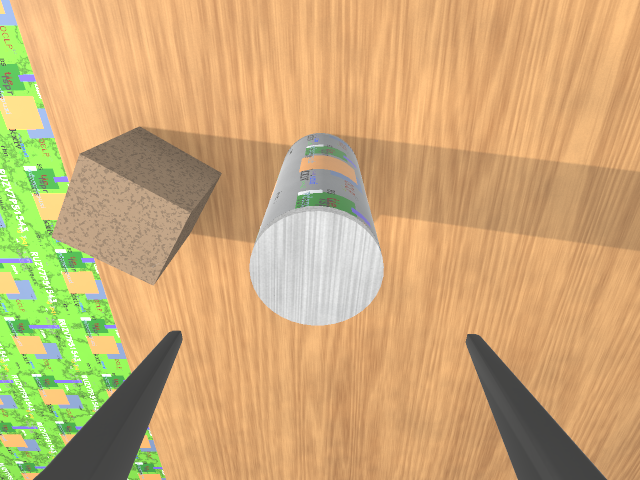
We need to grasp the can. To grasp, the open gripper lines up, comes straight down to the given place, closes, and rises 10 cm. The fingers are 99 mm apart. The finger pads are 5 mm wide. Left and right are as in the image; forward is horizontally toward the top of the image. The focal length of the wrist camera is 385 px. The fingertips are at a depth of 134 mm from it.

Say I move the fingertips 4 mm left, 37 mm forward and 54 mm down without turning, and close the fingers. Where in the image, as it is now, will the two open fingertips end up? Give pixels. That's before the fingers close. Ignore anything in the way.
(200, 183) and (431, 184)

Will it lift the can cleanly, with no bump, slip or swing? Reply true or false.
false

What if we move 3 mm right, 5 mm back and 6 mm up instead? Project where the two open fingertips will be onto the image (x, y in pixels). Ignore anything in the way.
(187, 358) and (478, 362)

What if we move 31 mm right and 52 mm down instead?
(284, 260) and (497, 262)
